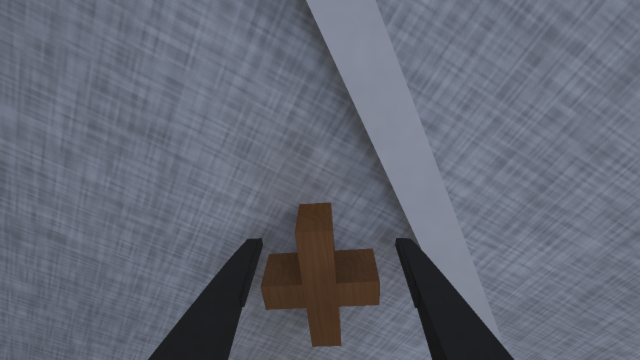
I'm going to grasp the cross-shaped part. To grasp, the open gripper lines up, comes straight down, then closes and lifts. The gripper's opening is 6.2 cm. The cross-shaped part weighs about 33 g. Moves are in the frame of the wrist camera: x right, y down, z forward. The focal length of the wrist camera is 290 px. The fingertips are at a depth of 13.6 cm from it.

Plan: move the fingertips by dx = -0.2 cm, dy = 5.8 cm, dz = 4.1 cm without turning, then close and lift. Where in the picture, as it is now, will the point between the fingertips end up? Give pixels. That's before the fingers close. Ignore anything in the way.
(322, 323)

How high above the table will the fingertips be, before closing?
1.5 cm

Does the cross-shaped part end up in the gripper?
Yes.
